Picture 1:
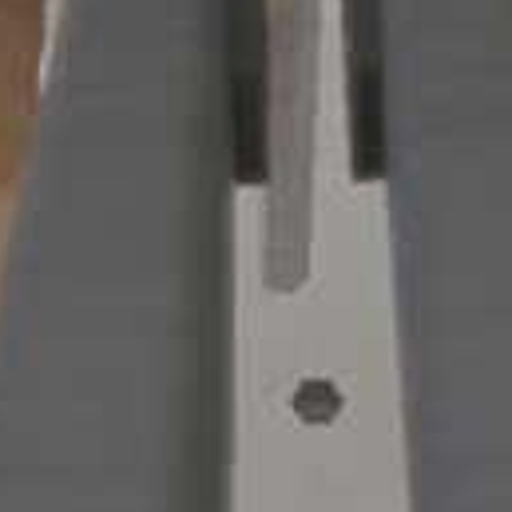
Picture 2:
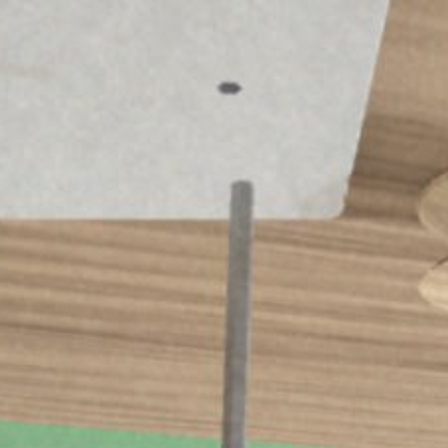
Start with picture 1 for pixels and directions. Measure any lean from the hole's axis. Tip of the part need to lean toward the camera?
Yes
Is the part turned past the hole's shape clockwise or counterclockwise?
clockwise
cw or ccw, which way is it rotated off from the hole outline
cw
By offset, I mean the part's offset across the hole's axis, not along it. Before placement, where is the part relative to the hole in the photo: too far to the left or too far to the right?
It's too far to the left.
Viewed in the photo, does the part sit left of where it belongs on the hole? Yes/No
Yes
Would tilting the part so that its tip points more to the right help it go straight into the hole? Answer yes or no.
yes
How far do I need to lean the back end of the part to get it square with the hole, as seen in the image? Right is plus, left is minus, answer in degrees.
-2°
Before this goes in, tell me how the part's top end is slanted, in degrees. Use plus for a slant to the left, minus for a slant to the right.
-2°
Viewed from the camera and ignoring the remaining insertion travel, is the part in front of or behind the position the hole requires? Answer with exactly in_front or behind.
behind
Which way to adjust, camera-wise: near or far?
Near.
